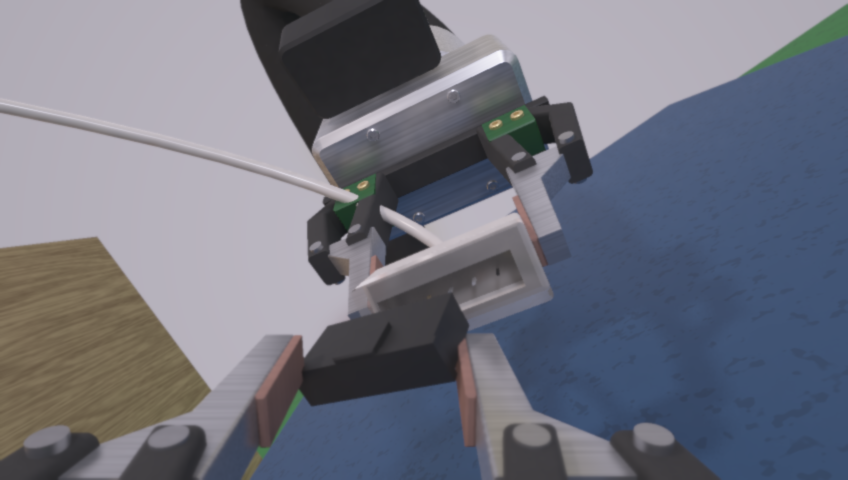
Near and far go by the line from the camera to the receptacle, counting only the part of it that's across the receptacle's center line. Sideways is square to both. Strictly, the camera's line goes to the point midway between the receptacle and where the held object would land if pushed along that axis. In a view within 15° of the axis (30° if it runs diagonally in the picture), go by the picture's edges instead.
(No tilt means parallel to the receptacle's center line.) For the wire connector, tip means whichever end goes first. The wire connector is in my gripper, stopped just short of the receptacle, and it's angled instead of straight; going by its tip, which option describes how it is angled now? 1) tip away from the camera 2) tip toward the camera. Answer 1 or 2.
2

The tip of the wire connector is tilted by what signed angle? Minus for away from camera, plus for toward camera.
+22°

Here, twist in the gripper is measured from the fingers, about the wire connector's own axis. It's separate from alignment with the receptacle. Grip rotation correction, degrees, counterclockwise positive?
-28°

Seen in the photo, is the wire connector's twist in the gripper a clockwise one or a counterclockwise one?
It's a counterclockwise twist.

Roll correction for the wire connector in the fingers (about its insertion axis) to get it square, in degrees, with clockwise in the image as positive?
28°

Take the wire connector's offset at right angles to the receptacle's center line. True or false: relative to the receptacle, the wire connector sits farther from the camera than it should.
True

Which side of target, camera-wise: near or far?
Far.

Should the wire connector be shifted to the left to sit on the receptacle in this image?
No
